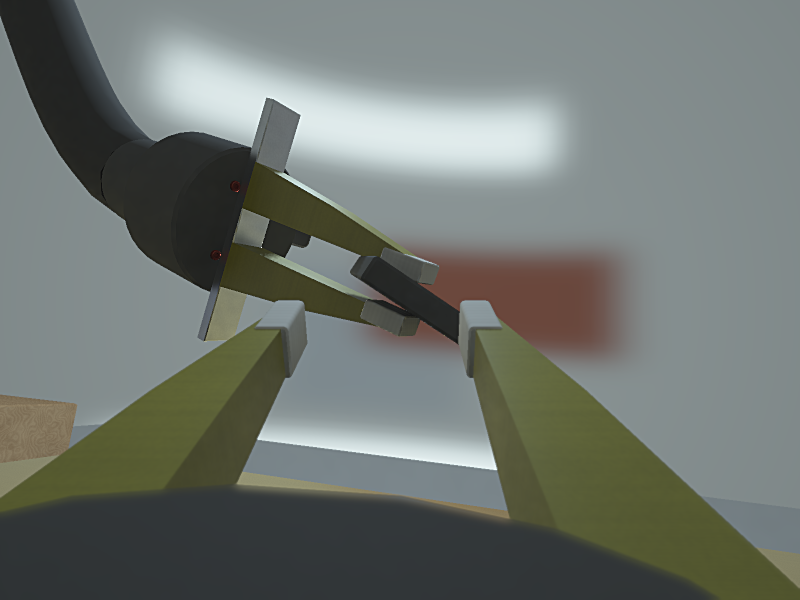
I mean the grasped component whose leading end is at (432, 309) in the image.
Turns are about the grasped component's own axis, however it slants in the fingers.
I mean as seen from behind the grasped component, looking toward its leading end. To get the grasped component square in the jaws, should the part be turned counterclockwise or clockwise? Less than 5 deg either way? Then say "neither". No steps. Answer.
clockwise
